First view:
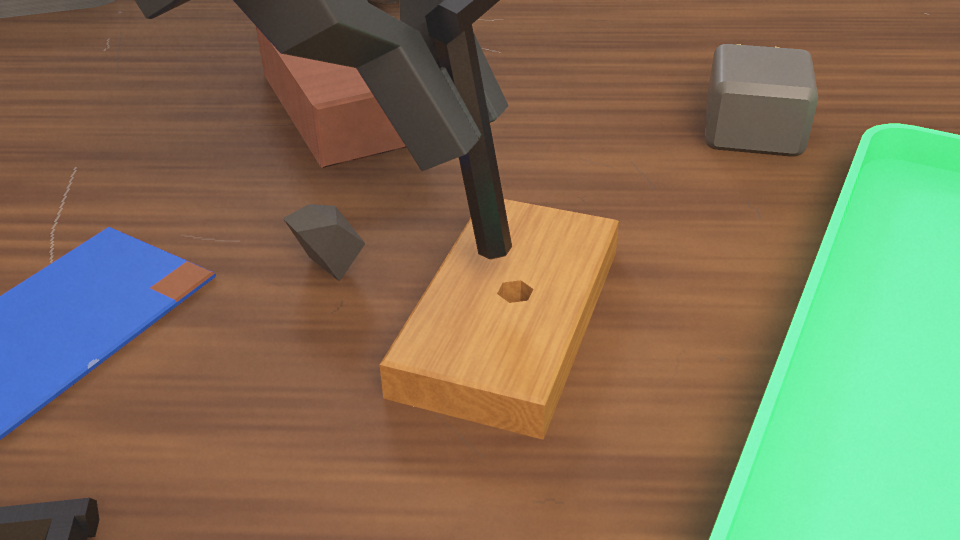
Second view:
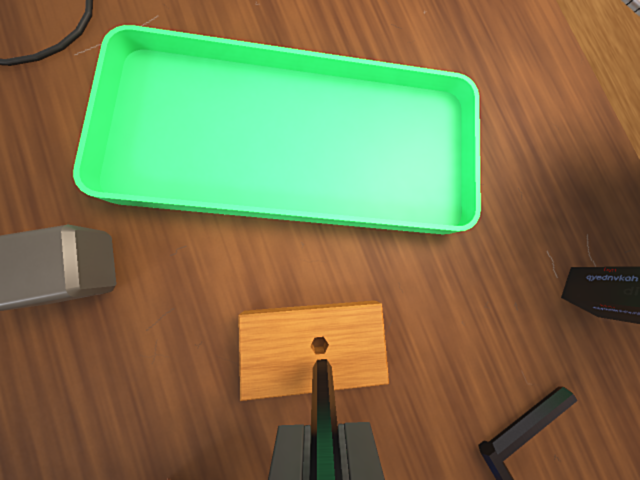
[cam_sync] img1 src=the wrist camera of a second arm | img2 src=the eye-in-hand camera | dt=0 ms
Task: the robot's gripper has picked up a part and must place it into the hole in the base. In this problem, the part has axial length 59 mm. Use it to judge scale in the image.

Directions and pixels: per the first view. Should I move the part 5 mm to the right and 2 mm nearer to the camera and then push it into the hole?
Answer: No. Swing the part's back end 9.5 degrees to the right and 8.2 degrees nearer to the camera, pivoting on its leading end. Then make that move, and slide it straight in.
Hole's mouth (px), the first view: [515, 291]
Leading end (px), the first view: [495, 252]
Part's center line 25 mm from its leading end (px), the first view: [476, 153]
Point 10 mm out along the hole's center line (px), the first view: [515, 258]
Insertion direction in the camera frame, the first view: [0.01, 0.78, 0.62]
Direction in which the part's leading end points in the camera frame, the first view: [0.17, 0.85, 0.49]
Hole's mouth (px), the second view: [319, 345]
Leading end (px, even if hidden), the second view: [322, 366]
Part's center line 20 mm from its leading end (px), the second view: [323, 405]
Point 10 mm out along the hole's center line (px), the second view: [321, 353]
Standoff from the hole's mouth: 11 mm
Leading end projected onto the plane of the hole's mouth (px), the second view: [320, 356]
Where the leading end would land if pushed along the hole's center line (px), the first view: [495, 287]
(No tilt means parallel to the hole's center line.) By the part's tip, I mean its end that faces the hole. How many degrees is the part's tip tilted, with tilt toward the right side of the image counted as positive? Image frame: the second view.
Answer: 6.6°
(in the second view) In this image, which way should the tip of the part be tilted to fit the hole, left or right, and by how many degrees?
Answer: Left, 6.6 degrees
